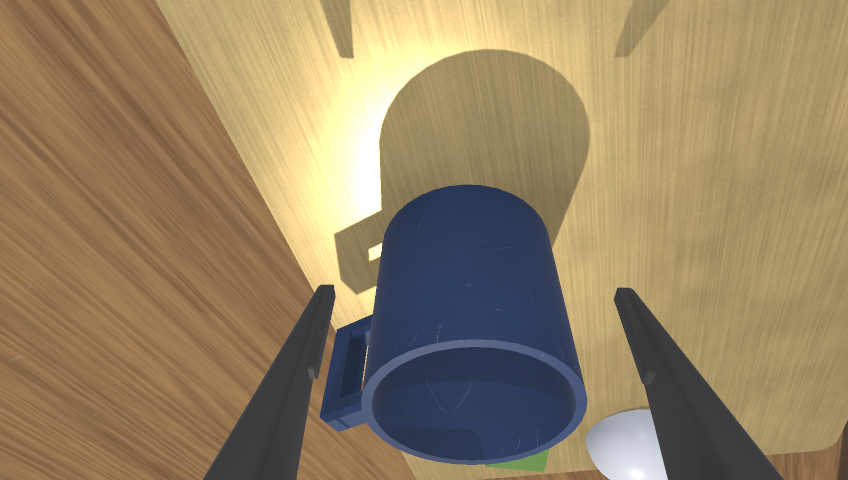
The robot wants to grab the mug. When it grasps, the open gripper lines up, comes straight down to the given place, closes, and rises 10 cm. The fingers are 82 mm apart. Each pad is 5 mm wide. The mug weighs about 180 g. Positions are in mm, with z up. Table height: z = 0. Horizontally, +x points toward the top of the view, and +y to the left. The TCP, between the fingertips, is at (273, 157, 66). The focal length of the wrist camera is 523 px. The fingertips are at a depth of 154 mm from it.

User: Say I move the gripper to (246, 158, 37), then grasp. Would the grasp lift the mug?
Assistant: Yes.

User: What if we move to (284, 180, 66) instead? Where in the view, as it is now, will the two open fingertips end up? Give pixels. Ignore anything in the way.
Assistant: (250, 257) and (541, 259)

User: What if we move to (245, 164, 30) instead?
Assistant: (338, 271) and (552, 273)

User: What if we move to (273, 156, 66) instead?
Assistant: (337, 289) and (617, 292)
